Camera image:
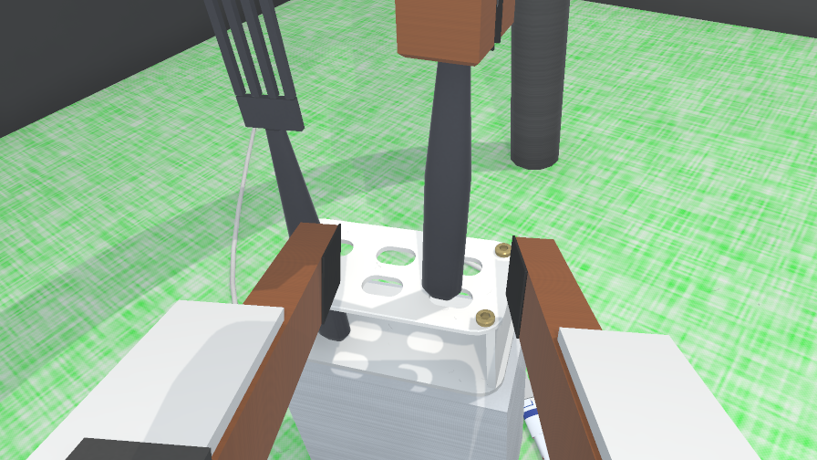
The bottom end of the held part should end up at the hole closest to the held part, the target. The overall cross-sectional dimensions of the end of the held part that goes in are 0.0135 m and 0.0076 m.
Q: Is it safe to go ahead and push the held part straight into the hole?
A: No. Swing the held part's rear end 6° left, pivoting on its lower end. Shift the held part 3.1 mm right and 0.8 mm toward the camera. Then slide it straight in.
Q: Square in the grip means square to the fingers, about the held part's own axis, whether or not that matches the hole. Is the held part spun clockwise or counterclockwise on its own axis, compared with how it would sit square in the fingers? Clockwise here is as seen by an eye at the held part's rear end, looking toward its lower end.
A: Counterclockwise
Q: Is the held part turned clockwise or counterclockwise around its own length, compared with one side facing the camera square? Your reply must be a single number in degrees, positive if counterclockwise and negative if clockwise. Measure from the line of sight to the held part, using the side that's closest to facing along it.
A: -11
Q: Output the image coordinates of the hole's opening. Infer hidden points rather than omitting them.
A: (450, 296)
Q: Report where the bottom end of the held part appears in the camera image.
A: (441, 294)
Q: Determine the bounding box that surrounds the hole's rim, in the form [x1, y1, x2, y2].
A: [429, 285, 472, 308]
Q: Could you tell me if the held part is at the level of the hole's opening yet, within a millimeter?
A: Yes
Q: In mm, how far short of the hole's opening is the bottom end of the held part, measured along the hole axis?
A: 0.6 mm
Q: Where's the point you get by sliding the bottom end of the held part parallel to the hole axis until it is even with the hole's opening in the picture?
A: (441, 295)
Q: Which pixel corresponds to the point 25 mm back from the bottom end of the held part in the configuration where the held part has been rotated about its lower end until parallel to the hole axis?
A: (436, 240)
